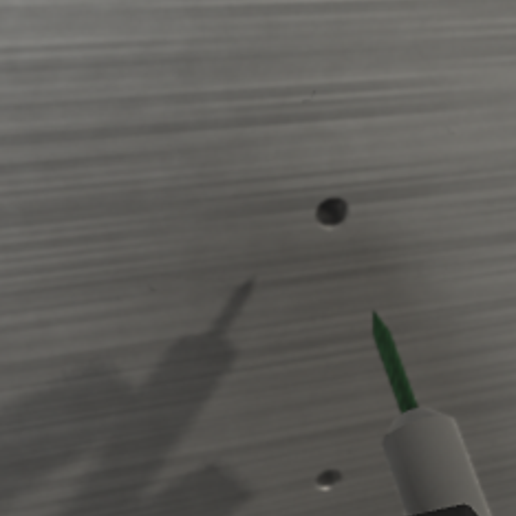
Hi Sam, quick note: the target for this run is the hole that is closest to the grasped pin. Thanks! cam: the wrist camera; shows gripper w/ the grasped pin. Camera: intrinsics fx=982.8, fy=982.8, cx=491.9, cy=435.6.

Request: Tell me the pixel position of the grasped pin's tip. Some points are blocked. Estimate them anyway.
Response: (373, 311)
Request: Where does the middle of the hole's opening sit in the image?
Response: (332, 213)
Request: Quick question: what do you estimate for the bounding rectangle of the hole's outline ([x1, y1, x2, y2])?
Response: [316, 199, 348, 227]
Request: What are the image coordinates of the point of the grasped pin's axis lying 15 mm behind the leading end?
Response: (419, 437)
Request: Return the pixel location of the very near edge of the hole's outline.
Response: (326, 201)
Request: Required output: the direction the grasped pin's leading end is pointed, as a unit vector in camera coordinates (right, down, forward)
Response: [-0.35, -0.89, 0.30]
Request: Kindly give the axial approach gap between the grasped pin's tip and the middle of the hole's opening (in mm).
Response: 17.0 mm
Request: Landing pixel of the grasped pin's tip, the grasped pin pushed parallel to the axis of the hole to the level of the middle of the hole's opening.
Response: (328, 221)
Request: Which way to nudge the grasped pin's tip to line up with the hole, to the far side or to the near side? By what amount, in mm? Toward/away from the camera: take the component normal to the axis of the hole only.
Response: near side, 0.7 mm
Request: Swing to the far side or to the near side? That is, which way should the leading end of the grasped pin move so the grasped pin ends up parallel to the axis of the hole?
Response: far side
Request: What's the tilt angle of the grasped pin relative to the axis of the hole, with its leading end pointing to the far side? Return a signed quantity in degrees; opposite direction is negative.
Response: -20
